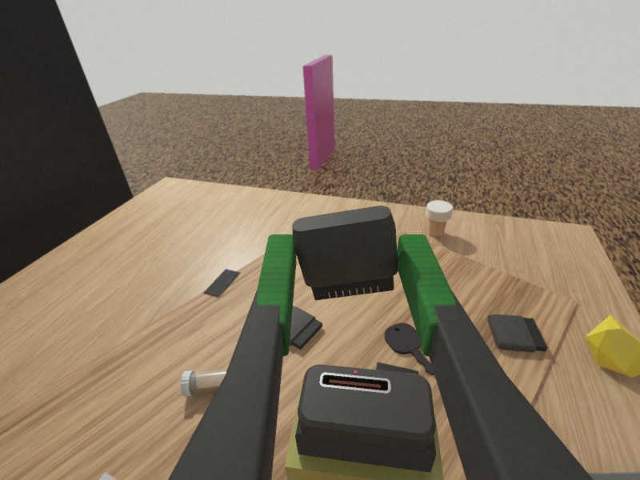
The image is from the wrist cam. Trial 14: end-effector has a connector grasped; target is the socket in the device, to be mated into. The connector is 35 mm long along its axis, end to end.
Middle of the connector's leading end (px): [353, 291]
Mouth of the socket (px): [354, 382]
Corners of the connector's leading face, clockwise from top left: [314, 291], [392, 281], [394, 290], [314, 301]
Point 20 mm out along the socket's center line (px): [355, 356]
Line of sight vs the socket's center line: 33 deg
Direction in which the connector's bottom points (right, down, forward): [0.18, 0.76, 0.62]
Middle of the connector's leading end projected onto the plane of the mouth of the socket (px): [352, 378]
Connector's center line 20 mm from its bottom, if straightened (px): [354, 249]

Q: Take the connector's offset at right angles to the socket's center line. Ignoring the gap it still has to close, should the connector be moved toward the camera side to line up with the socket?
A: Yes

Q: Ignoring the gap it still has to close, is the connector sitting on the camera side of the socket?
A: No

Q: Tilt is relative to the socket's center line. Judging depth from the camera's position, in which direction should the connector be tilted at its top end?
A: Away from the camera's position

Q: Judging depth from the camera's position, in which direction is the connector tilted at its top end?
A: Toward the camera's position

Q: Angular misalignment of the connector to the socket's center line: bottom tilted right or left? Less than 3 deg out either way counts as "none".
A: Right

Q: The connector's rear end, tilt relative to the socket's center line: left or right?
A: Left

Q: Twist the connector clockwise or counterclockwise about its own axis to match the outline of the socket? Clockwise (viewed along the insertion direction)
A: Clockwise

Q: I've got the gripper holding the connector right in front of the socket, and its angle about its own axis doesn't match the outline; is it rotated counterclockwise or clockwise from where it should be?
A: It's rotated 8° counterclockwise from where it should be.
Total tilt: 9 deg
